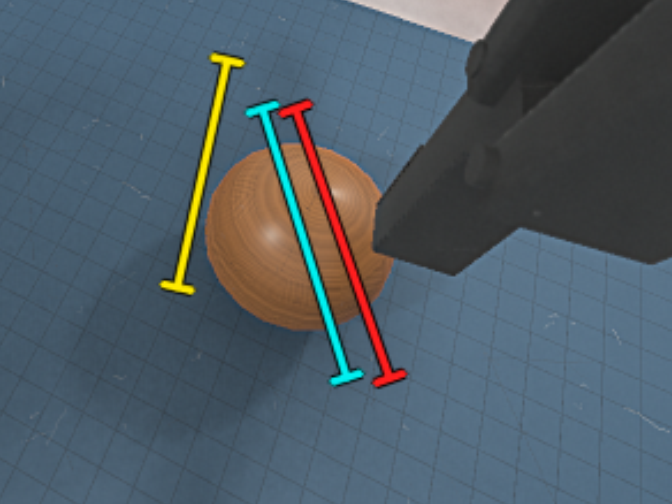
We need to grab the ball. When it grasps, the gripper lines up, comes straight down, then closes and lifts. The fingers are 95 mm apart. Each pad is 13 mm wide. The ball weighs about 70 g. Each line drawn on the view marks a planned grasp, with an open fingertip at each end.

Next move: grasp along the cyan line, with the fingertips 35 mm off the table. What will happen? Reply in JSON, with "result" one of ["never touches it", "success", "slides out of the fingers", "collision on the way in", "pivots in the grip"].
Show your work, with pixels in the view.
Open fingertips: [262, 108] and [346, 377]
Way in: clear.
The fingers overlap it by 25 mm from their tips.
Width at the pads: 59 mm
Once gripped, the pads press on it about 10° from head-on.
Weight: about 70 g
Center of mass: [296, 234], 1 mm horizontally from the middle of where it's gripped
The pads can hold that.
Answer: {"result": "success"}
